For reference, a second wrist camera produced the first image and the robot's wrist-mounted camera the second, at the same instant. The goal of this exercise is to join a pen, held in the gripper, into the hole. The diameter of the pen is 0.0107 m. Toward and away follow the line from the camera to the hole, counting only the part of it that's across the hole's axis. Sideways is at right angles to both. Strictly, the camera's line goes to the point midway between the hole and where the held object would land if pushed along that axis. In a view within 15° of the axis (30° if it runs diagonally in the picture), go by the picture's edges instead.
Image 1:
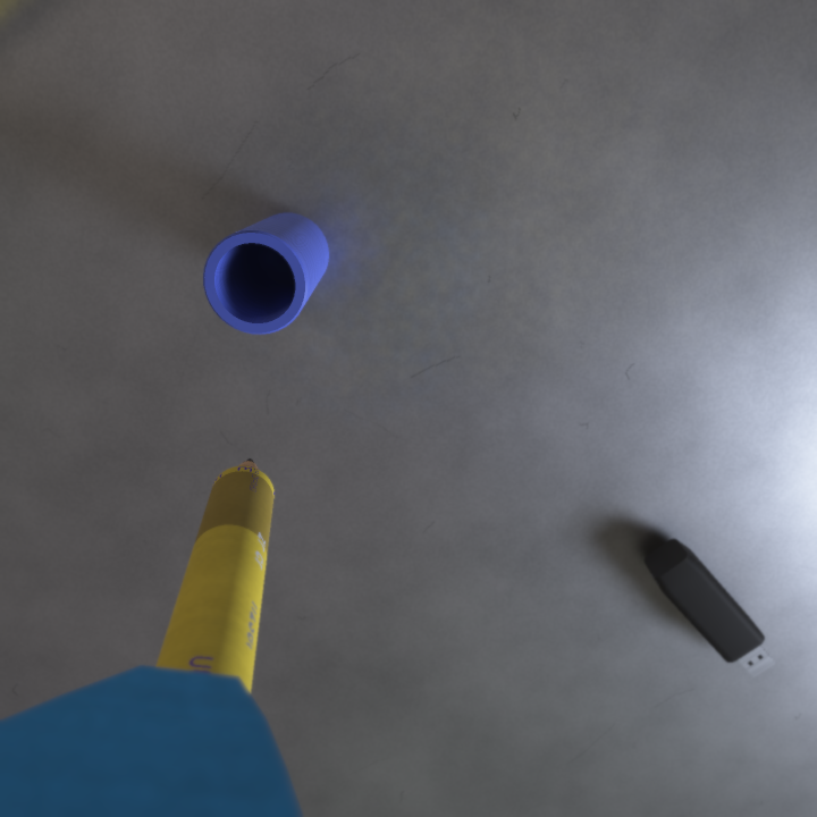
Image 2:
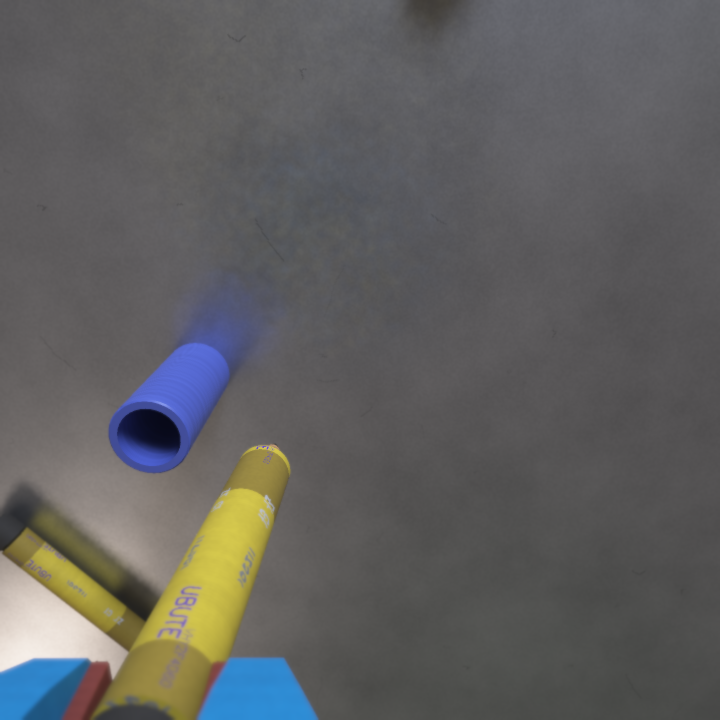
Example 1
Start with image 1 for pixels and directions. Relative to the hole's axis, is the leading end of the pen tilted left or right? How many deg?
left, 6 degrees
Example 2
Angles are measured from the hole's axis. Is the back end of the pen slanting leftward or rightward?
It slants rightward.
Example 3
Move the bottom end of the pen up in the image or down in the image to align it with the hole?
up
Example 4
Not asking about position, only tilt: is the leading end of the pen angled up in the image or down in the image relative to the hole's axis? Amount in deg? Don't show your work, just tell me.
0 degrees
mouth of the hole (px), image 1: [255, 284]
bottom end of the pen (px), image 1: [250, 461]
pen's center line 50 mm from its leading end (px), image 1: [214, 627]
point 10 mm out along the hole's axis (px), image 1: [244, 293]
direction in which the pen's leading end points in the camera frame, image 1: [-0.13, -0.34, 0.93]
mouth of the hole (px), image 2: [149, 437]
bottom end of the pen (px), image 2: [275, 445]
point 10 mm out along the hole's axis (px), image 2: [134, 457]
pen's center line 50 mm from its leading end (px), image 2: [218, 571]
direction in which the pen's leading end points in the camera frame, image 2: [0.02, -0.22, 0.98]
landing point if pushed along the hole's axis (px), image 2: [280, 425]
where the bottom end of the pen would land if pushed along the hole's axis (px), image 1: [260, 440]
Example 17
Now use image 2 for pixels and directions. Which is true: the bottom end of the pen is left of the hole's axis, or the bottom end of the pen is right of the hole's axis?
right
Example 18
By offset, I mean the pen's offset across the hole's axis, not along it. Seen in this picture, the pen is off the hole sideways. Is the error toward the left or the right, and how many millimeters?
Toward the right, 26.5 mm
